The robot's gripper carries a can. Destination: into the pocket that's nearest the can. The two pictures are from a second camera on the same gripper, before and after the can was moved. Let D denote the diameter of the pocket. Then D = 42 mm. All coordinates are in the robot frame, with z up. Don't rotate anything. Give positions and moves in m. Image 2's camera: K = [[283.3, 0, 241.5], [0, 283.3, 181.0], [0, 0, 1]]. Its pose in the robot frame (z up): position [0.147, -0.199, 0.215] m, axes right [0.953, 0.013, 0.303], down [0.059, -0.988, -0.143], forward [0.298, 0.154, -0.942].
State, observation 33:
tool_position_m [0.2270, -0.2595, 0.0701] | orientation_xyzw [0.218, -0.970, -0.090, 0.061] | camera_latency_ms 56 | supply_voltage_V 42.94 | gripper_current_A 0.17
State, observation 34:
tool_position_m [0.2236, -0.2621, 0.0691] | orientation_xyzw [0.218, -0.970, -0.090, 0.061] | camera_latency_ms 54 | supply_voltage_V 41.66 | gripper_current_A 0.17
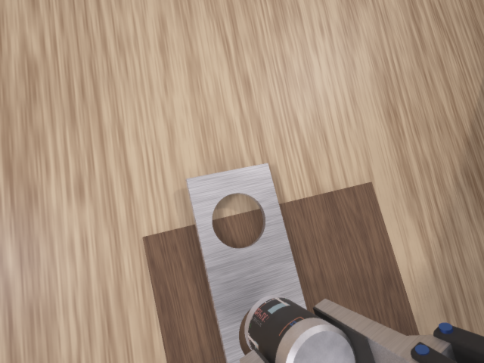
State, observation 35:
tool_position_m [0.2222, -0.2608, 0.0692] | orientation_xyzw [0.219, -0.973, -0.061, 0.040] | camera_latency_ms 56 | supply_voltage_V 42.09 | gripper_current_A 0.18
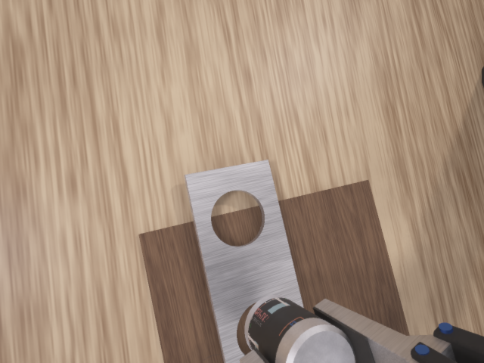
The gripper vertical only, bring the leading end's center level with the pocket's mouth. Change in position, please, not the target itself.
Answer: [0.0000, 0.0000, -0.0303]
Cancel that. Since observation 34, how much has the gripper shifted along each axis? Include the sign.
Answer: [-0.0014, 0.0013, 0.0001]
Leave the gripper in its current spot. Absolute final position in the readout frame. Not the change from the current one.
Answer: [0.2222, -0.2608, 0.0692]
